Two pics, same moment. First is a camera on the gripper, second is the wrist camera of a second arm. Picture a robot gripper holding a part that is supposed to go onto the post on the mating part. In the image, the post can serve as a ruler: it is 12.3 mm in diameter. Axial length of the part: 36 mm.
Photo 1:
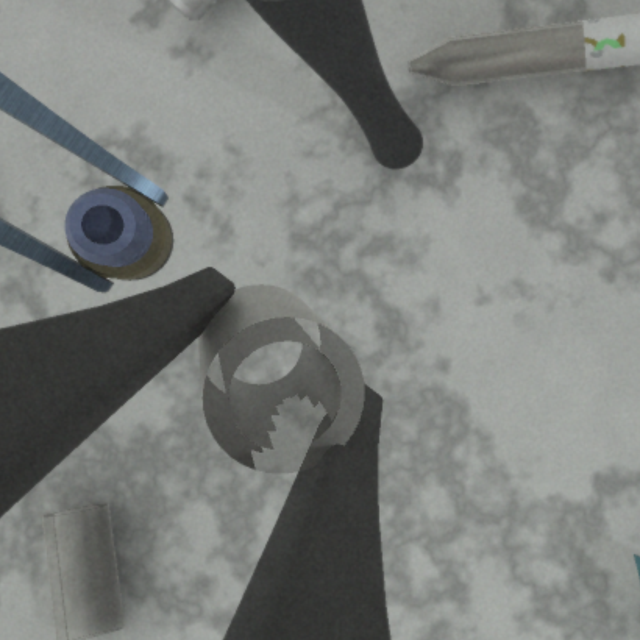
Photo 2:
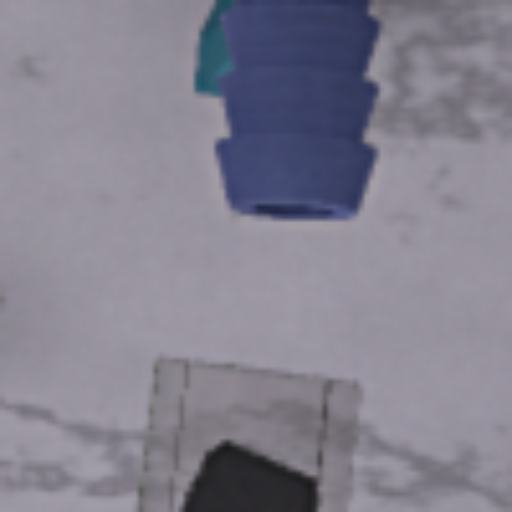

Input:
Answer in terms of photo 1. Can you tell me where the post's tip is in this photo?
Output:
(102, 224)

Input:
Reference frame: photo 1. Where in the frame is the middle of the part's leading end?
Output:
(260, 343)

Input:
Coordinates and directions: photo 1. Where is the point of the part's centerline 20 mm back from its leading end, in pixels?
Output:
(272, 369)

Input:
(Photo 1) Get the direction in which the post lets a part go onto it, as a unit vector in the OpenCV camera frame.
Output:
[-0.27, -0.02, 0.96]

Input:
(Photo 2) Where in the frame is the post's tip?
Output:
(293, 211)

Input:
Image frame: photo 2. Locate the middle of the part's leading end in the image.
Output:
(258, 369)

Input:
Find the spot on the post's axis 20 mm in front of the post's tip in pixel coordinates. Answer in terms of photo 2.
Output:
(280, 491)

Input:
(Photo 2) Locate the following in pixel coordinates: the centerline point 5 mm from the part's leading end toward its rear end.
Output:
(251, 427)

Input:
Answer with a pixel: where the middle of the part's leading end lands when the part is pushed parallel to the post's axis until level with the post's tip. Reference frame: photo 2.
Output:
(264, 259)

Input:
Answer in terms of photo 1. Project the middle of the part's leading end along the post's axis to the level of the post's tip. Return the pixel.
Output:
(257, 339)

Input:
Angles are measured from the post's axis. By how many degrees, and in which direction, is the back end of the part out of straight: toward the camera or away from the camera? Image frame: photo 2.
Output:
5°, away from the camera

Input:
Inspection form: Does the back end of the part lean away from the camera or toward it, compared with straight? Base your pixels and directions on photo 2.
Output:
The back end leans 5° away from the camera.

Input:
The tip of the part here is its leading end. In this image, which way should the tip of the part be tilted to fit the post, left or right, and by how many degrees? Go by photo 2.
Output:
Left, 4 degrees

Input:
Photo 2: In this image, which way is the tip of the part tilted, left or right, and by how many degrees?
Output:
Right, 4 degrees

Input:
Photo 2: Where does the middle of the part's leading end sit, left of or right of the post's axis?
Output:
Left

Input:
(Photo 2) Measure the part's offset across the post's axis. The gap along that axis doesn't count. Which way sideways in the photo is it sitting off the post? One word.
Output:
left

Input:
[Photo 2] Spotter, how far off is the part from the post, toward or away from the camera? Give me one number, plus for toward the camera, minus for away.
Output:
-29.4 mm

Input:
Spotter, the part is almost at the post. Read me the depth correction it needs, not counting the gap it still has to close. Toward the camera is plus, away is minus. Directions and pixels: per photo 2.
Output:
+29.4 mm

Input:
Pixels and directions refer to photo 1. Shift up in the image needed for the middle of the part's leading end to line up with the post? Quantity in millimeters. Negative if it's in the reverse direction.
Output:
+18.2

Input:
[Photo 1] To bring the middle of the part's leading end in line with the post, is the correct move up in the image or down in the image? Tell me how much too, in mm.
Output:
18.2 mm up
